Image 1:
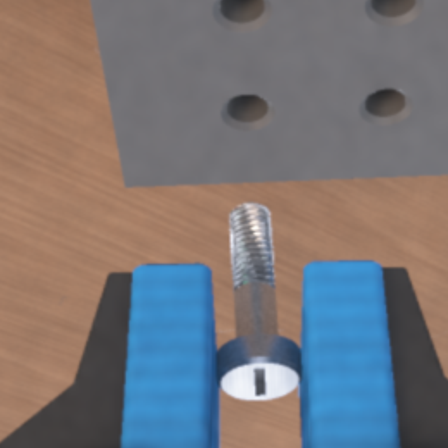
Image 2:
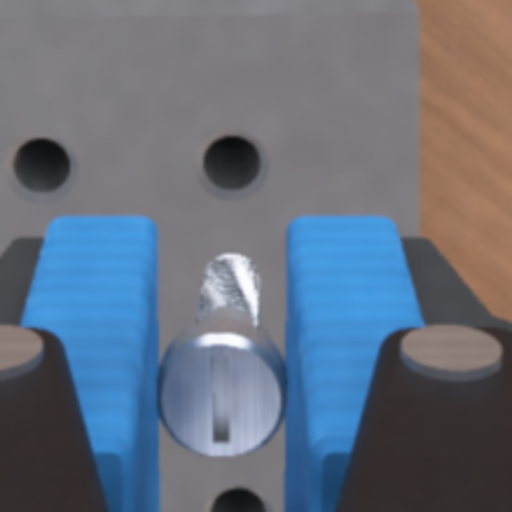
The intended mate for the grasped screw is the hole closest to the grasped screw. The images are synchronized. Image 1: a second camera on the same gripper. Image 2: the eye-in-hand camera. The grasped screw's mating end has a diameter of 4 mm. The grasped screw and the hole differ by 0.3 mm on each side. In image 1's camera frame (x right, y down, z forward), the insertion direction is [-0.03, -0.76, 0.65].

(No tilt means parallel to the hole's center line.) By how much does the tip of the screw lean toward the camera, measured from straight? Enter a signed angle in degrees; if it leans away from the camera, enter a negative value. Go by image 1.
1.6°

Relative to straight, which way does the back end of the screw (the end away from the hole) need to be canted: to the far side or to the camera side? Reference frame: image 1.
Camera side

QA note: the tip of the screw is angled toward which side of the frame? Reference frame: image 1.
Left

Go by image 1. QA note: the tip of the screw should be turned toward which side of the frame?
Right

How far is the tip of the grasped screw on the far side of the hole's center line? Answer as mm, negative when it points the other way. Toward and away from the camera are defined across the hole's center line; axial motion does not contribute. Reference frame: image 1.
-2.8

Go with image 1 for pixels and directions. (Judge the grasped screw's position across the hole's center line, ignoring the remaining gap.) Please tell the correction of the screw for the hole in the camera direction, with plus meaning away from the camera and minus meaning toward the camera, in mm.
+2.8 mm
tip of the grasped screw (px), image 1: x=249, y=213
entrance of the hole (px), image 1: x=247, y=112
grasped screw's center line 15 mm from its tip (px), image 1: x=258, y=350
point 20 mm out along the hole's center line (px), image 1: x=252, y=266
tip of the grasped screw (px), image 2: x=231, y=280
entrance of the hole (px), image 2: x=231, y=165
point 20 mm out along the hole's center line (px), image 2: x=229, y=267
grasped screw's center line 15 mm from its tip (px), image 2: x=223, y=376
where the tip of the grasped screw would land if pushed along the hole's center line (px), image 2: x=232, y=199
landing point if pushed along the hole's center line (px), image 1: x=246, y=95
